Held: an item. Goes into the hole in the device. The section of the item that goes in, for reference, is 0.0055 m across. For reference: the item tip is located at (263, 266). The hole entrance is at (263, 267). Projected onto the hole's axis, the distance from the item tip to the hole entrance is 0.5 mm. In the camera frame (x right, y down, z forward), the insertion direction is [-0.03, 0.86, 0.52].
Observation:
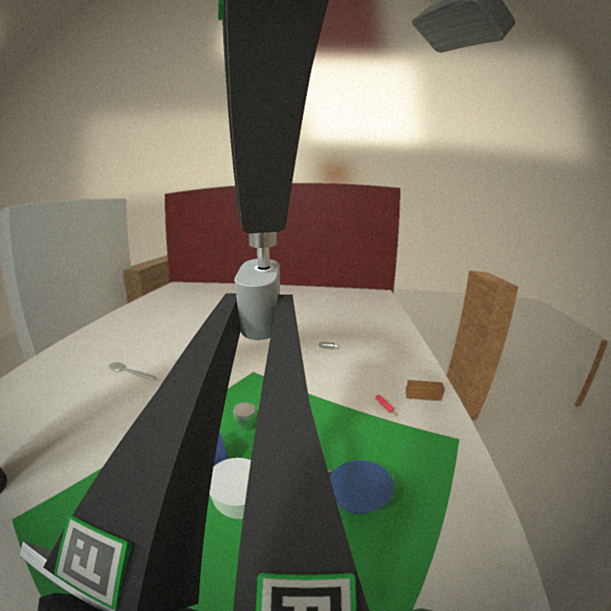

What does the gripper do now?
It's lined up and straight, so push it straight in.
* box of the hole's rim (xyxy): [257, 265, 270, 270]
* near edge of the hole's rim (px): (264, 270)
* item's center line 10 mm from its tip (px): (263, 245)
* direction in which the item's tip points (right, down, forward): [-0.03, 0.86, 0.52]
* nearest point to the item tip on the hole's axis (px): (263, 266)
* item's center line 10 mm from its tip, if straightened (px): (263, 245)
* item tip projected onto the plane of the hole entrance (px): (263, 267)
